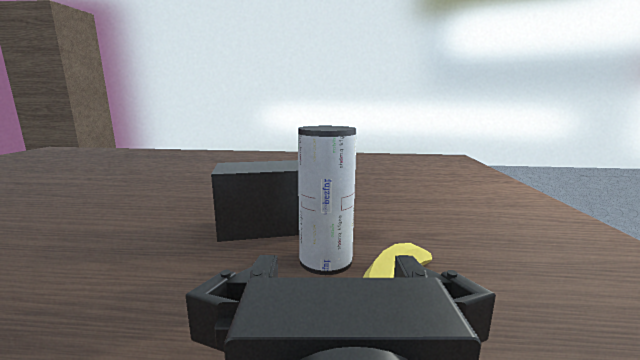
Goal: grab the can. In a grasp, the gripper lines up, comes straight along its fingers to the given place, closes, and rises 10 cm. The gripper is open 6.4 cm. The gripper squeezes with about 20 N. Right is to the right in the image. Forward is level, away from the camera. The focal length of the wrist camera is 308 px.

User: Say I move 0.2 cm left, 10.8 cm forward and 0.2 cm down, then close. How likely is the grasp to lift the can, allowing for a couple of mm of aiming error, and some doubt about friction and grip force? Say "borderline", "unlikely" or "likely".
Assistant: unlikely
